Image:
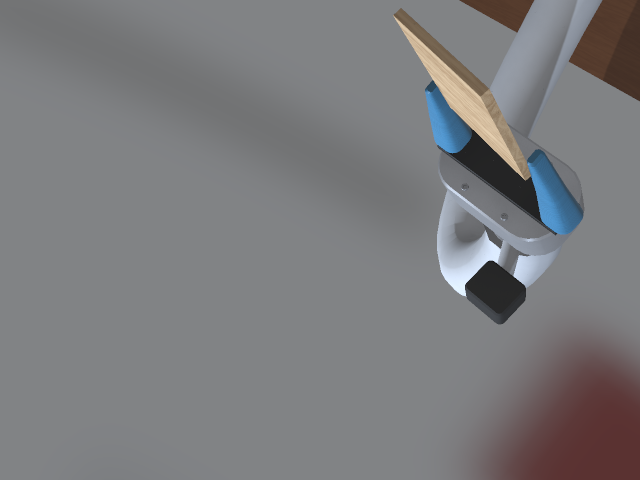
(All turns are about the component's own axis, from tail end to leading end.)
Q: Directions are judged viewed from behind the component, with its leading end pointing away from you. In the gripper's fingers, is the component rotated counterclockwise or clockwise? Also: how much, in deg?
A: 9° counterclockwise

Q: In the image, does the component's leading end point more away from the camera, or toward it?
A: toward

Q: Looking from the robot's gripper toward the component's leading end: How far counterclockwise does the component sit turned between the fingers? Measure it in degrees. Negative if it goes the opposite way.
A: 9

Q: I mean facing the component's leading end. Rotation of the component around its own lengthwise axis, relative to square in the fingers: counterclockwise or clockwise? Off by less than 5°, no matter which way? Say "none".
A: clockwise

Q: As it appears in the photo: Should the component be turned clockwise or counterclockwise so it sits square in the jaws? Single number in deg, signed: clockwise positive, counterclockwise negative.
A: -9
